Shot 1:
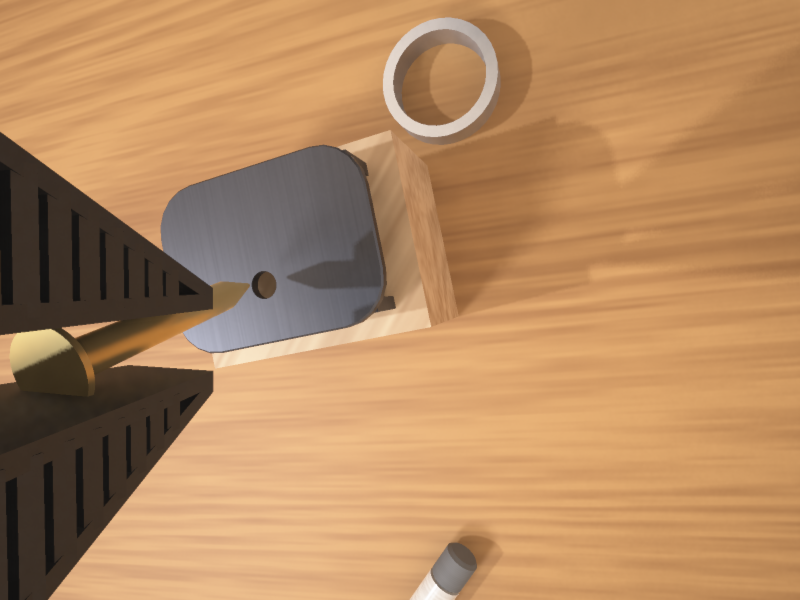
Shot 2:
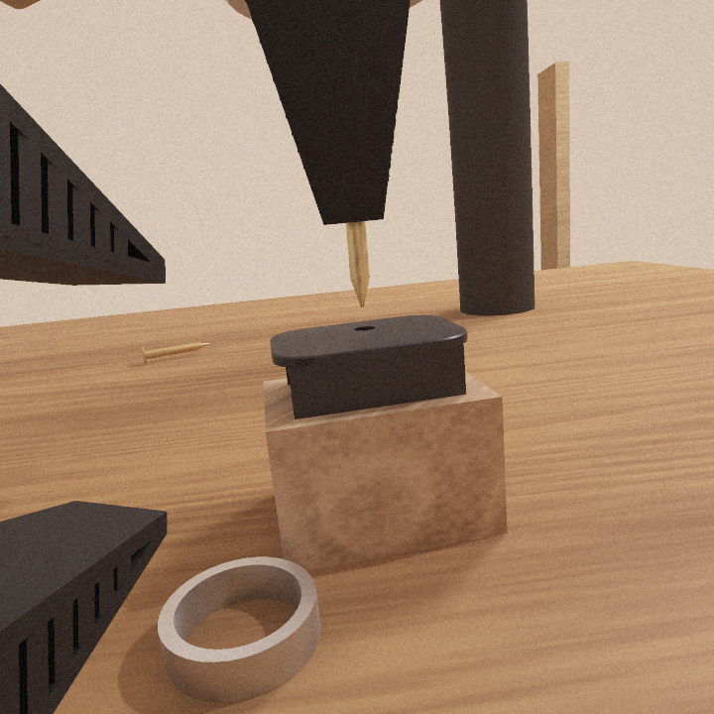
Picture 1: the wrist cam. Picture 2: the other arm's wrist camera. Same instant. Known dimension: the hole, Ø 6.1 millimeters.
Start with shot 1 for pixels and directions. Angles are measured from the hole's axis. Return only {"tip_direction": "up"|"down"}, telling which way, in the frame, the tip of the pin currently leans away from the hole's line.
{"tip_direction": "up"}
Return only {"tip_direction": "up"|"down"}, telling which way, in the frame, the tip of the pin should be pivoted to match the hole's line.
{"tip_direction": "down"}
